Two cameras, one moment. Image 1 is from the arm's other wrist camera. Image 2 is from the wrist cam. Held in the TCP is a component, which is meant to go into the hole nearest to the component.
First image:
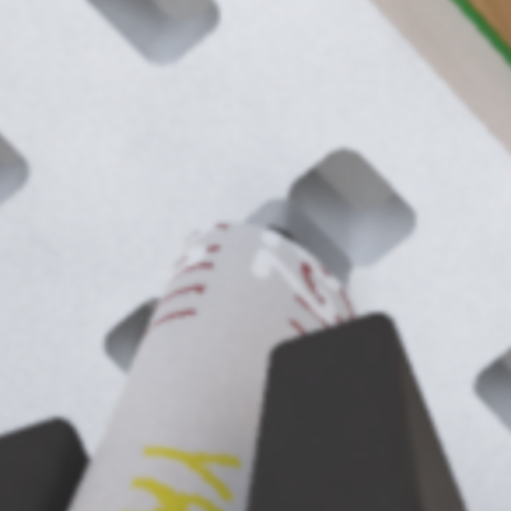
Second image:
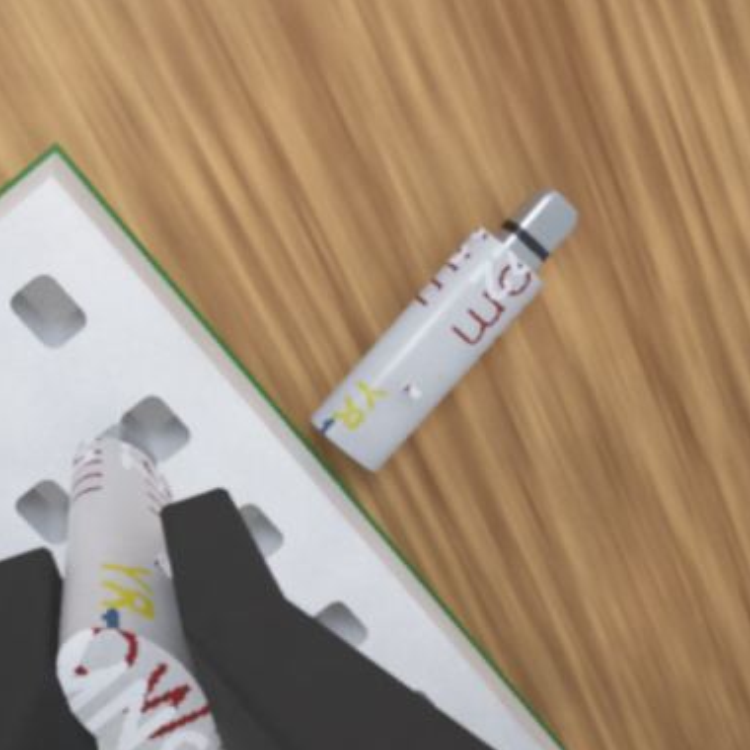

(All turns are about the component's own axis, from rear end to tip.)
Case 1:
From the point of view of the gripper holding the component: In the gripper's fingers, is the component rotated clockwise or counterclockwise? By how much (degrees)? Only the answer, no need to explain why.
counterclockwise, 23.5 degrees

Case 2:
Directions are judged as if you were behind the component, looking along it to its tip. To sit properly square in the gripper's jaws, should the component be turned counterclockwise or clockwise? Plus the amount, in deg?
clockwise, 23.5 degrees

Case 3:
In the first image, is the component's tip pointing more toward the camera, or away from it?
away

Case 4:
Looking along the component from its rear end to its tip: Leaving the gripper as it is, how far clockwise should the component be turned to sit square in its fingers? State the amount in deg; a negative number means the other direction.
23.5
